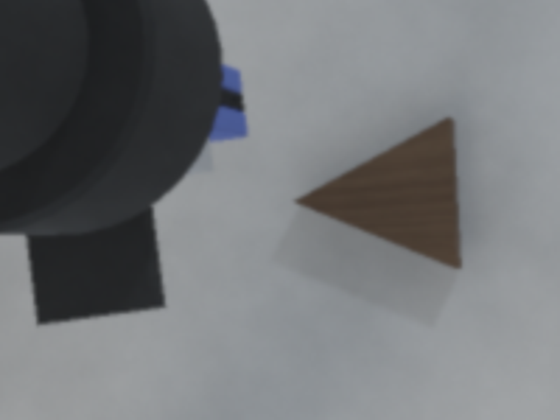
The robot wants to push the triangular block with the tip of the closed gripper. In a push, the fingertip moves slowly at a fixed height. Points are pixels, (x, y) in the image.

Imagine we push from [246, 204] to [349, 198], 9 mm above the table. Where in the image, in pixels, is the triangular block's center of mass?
[402, 196]

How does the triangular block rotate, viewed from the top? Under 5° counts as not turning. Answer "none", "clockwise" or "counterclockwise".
none
